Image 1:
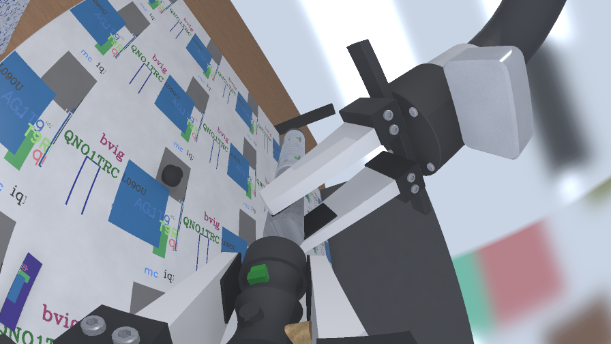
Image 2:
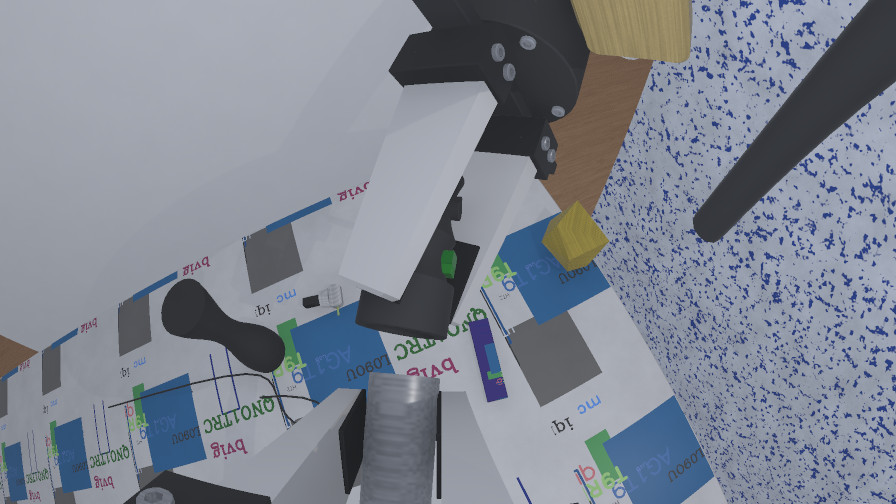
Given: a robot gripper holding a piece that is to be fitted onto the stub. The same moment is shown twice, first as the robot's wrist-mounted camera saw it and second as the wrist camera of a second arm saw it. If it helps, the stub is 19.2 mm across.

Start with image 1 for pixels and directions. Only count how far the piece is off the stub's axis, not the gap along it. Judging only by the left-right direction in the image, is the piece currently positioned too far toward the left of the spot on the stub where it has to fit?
Yes

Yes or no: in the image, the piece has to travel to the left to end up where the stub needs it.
No

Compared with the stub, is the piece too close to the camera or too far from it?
Too far

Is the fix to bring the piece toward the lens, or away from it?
Toward the lens, 5.0 mm.

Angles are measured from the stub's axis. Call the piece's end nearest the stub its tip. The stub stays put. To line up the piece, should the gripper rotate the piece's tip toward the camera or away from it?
Rotate the tip 6° toward the camera.

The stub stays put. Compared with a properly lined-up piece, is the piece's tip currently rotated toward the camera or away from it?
The tip is rotated 6° away from the camera.
